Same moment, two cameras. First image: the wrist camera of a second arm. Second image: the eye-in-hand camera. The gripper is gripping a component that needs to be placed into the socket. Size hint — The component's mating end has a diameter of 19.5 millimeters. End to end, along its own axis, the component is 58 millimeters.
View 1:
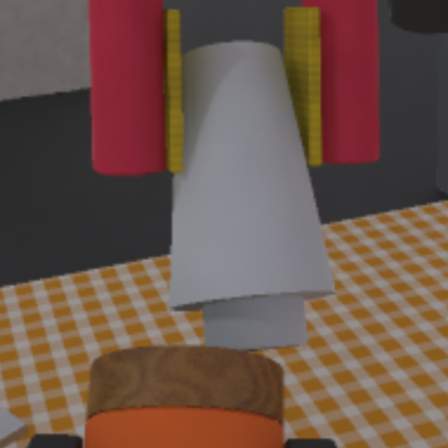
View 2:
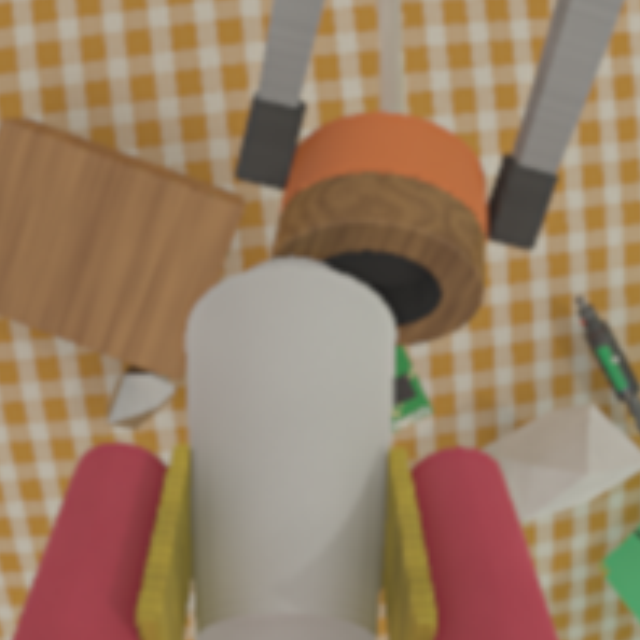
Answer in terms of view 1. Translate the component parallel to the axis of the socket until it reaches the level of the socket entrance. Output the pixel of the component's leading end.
(257, 371)
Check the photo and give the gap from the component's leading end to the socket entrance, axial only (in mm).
4 mm
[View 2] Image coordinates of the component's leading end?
(291, 299)
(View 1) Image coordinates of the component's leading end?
(257, 349)
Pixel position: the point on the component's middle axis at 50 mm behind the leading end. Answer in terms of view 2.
(287, 587)
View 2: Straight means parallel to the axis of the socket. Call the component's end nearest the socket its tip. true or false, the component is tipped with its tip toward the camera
false
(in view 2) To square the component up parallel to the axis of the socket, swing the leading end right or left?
Right
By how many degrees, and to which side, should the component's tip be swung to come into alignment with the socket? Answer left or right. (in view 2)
8 degrees, right
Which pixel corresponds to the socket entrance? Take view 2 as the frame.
(374, 291)
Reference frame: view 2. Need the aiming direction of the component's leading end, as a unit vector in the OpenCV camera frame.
[0.02, -0.64, 0.77]
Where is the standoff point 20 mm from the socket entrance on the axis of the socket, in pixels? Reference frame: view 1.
(191, 263)
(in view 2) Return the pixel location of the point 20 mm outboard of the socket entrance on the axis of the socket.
(361, 399)
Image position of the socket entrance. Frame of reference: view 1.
(187, 368)
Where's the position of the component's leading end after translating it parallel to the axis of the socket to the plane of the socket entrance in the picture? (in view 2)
(295, 279)
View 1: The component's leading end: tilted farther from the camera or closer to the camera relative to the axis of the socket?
Farther
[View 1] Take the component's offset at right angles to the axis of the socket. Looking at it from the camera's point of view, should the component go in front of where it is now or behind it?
front
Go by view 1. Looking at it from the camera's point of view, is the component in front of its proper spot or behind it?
behind
